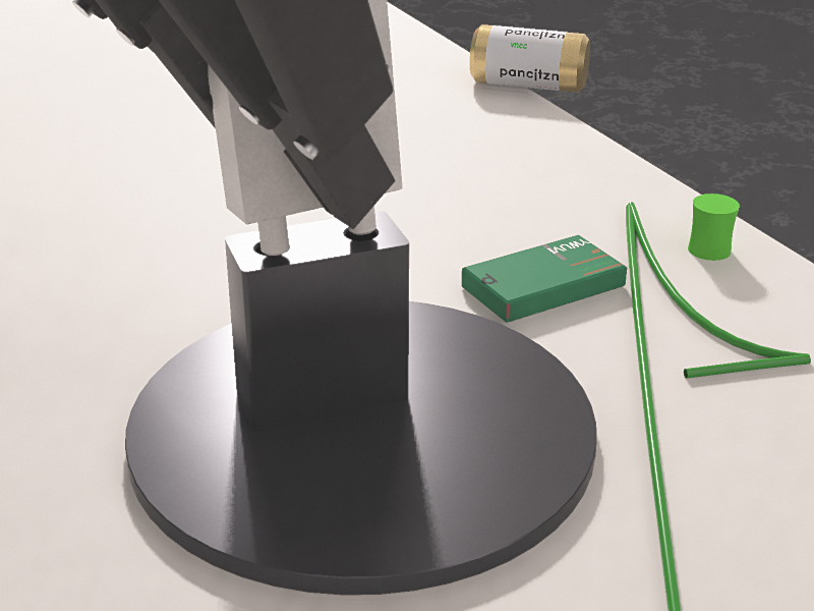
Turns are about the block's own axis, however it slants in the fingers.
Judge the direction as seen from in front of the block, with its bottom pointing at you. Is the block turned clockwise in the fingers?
no

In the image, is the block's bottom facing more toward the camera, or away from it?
away

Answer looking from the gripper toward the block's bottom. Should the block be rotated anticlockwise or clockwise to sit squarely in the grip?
anticlockwise
